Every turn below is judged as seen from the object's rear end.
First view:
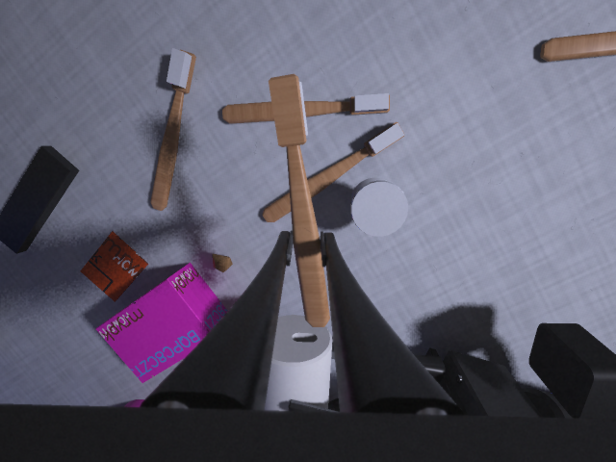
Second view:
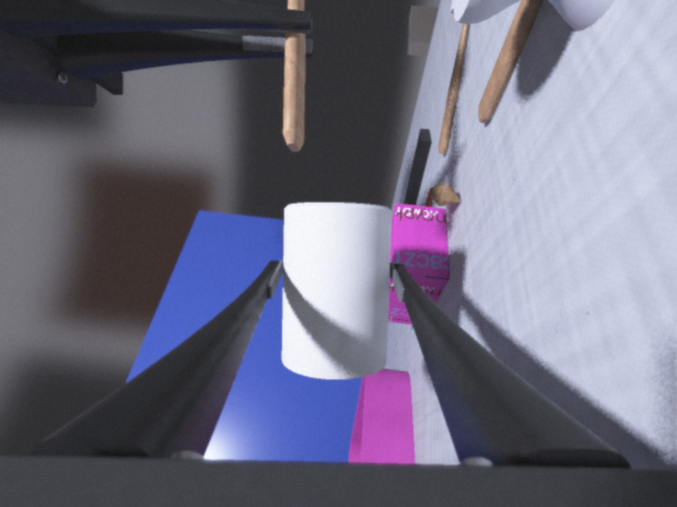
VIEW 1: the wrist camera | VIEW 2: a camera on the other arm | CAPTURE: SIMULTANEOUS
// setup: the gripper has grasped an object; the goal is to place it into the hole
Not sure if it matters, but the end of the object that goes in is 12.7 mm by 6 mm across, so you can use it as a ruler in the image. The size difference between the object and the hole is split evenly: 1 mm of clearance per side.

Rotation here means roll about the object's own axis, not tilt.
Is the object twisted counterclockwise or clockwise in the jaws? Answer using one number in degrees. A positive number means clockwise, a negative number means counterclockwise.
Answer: 11.8
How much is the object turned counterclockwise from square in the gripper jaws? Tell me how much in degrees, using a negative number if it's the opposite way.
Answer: -11.8
